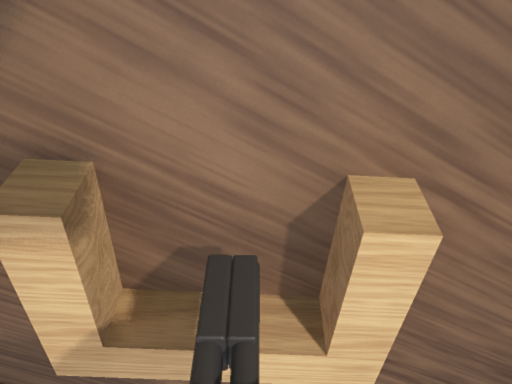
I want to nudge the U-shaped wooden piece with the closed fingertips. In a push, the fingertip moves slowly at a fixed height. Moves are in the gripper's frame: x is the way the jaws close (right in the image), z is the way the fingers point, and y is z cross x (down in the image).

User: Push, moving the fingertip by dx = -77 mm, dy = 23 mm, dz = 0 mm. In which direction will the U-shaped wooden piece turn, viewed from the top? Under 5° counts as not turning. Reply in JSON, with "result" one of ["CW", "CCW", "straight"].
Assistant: {"result": "CCW"}

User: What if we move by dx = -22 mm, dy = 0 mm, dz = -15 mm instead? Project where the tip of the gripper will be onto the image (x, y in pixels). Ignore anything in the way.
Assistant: [164, 306]

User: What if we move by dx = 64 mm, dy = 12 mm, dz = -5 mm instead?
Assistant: [409, 304]

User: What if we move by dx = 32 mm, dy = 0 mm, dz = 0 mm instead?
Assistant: [322, 272]
